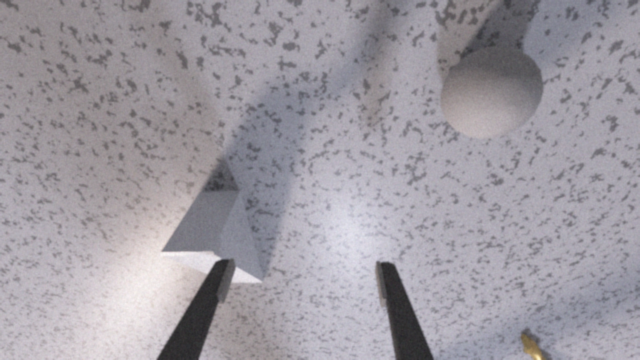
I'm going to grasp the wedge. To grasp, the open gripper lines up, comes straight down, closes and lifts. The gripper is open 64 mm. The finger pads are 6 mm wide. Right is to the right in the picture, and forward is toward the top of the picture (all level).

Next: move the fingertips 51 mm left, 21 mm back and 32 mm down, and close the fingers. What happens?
It's held firmly, and lifts cleanly.

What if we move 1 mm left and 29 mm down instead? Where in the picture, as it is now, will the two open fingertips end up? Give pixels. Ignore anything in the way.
[248, 220] and [366, 221]

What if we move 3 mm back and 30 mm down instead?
[251, 222] and [367, 224]
